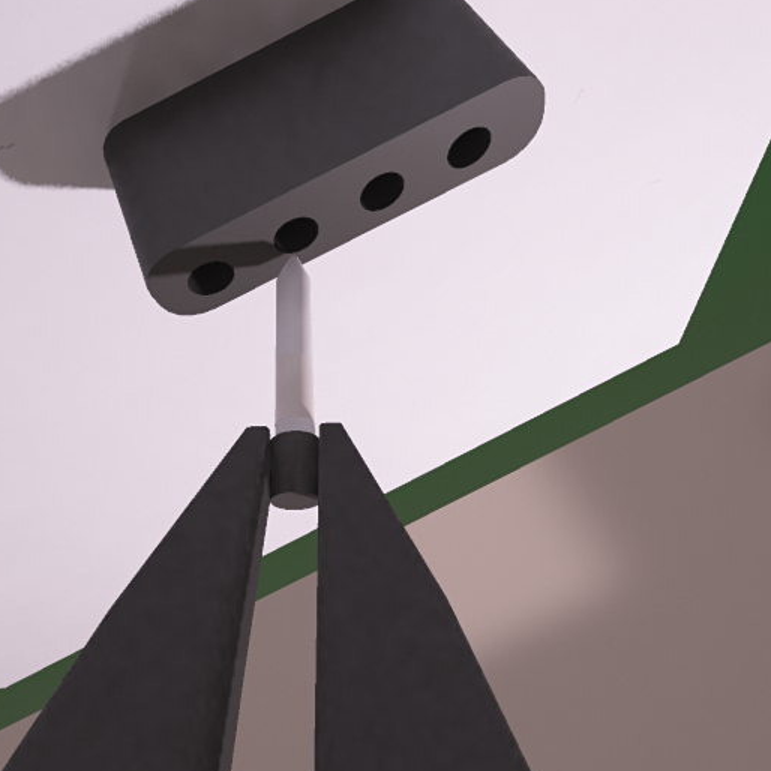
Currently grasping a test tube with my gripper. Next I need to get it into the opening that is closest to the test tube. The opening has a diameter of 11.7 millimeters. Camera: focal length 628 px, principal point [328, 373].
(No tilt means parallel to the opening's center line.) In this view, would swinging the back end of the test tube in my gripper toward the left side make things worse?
Yes
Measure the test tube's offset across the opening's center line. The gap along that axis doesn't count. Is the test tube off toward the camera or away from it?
away
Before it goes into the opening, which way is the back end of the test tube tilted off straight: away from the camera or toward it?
The back end is tilted 6° toward the camera.
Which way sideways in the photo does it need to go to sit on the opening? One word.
right
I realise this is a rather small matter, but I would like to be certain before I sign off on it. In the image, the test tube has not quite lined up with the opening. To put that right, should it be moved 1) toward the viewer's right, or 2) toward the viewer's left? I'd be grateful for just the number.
1
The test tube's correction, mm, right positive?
3.1 mm
